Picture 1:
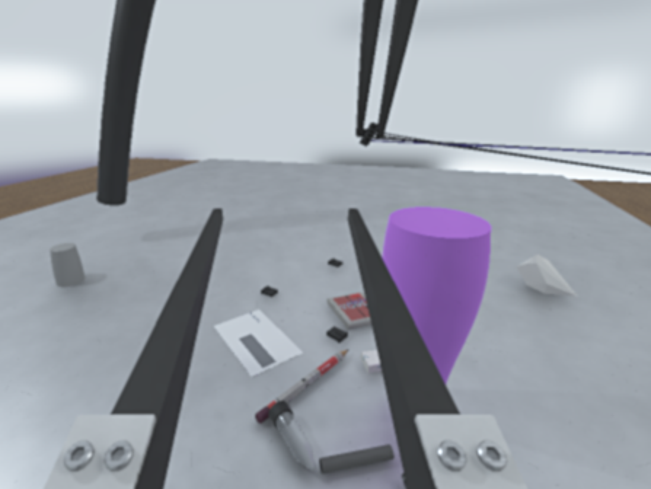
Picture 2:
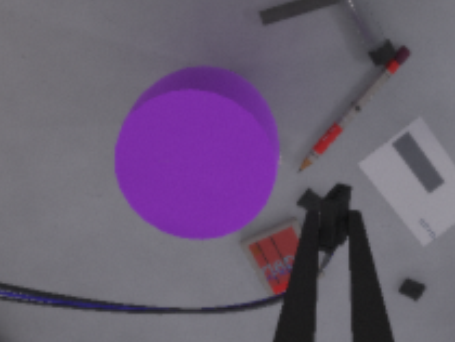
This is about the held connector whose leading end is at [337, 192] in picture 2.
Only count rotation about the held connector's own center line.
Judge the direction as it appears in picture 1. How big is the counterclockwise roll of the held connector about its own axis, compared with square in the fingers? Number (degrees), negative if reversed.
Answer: -21
